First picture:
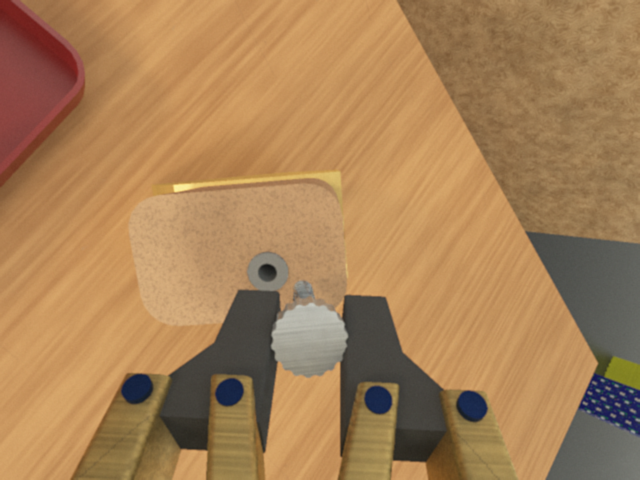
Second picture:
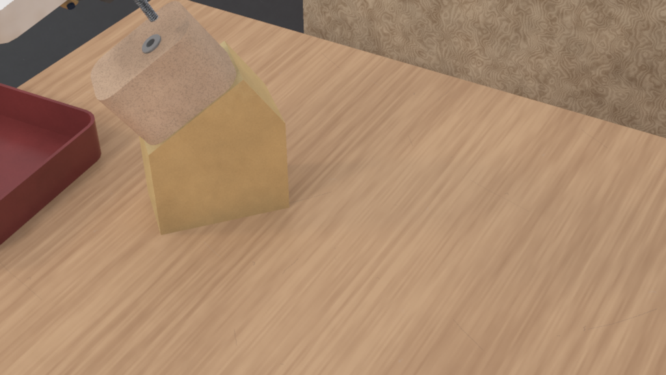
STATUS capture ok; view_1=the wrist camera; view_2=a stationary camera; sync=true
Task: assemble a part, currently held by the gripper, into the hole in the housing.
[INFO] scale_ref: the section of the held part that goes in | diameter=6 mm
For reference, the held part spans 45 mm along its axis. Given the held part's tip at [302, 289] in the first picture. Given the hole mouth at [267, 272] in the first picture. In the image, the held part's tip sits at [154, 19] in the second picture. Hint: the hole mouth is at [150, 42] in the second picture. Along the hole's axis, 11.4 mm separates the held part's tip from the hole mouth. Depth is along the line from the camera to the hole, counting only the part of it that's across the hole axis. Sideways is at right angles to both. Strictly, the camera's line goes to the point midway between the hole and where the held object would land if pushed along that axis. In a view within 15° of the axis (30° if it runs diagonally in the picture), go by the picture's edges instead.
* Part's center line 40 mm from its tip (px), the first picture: [308, 332]
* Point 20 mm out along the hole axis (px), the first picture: [256, 293]
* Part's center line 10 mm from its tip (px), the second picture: [144, 5]
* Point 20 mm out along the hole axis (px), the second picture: [127, 20]
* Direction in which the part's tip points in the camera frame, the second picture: [0.48, 0.67, 0.57]
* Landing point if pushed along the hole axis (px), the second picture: [167, 32]
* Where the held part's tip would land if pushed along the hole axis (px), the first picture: [304, 278]

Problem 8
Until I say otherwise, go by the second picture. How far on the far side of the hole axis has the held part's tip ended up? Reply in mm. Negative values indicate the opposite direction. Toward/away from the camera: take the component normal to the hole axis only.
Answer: -5

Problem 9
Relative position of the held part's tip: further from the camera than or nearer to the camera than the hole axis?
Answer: Nearer

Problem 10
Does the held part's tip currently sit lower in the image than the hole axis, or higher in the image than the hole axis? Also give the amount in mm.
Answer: Higher, 12 mm

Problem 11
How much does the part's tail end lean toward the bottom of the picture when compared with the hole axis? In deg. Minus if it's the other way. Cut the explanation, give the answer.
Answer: -7

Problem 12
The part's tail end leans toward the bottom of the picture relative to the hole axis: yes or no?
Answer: No

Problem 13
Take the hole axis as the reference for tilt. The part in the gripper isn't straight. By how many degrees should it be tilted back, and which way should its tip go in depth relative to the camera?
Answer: 5°, tip away from the camera

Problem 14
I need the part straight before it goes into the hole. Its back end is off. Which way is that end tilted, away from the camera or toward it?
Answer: Away from the camera.

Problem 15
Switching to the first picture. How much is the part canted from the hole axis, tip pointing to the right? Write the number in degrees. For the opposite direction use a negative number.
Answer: -3

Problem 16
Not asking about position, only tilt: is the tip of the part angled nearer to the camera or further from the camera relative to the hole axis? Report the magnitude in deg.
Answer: Further, 8 degrees
